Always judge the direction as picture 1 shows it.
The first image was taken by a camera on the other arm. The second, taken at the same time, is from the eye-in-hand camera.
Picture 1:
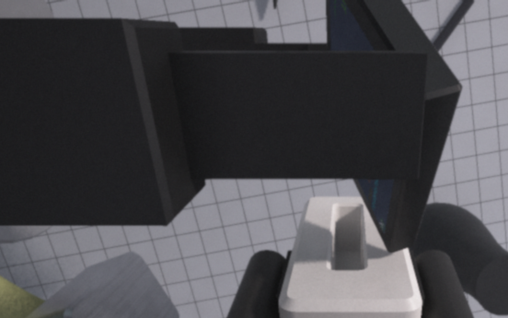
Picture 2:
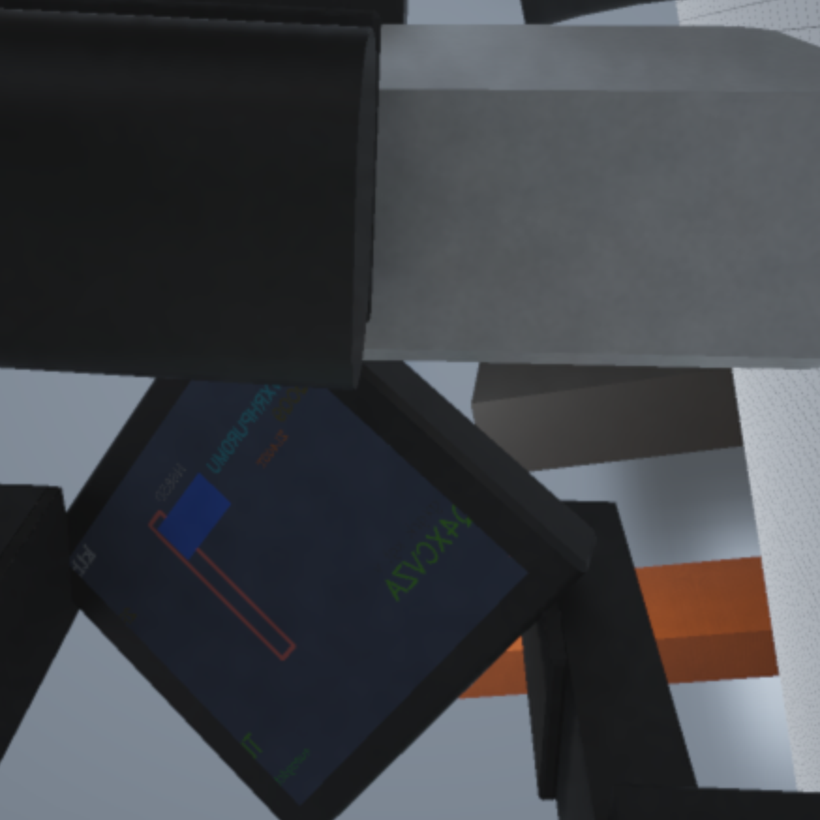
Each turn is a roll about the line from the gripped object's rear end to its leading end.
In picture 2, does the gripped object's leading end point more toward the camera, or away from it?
Toward
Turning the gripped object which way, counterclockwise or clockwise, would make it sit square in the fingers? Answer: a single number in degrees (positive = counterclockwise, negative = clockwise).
-22
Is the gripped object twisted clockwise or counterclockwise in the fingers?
Counterclockwise
